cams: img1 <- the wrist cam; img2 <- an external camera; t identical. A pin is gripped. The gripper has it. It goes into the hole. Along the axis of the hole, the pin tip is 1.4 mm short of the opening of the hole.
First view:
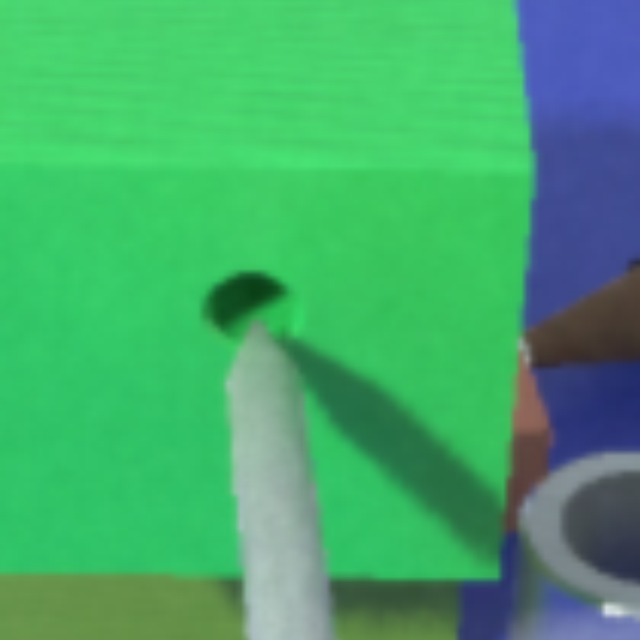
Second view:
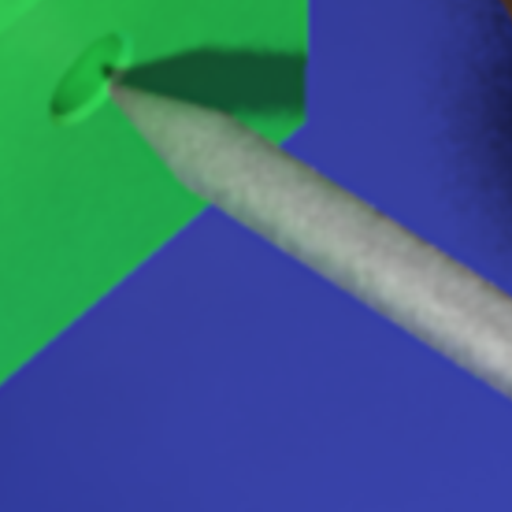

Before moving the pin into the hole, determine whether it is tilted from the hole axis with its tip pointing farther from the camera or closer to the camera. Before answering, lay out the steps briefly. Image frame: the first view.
Tip at [257, 324]
30 mm back along its center line: [284, 568]
If it were straight, that would be at [242, 597]
The difference has a component of 28.6 px closer to the camera
At about 11.3 px/mm, that's 28.6 / 11.3 = 2.5 mm
Its tail end leans asin(2.5 / 30) = 5° that way, so its tip points farther from the camera
So: farther
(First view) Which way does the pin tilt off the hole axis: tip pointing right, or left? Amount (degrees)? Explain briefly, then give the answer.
Tip at [257, 324]
30 mm back along its center line: [284, 568]
If it were straight, that would be at [242, 597]
The difference has a component of 39.8 px right
At about 15.56 px/mm, that's 39.8 / 15.56 = 2.6 mm
Its tail end leans asin(2.6 / 30) = 5° that way, so its tip points left
So: 5 degrees left
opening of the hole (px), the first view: [252, 313]
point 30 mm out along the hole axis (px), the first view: [237, 583]
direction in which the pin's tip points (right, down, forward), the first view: [-0.08, -0.61, 0.79]
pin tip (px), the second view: [110, 87]
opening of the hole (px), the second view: [91, 78]
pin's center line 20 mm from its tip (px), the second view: [349, 242]
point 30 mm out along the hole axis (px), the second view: [424, 360]
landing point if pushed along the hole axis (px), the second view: [96, 75]
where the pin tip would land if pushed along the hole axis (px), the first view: [258, 313]
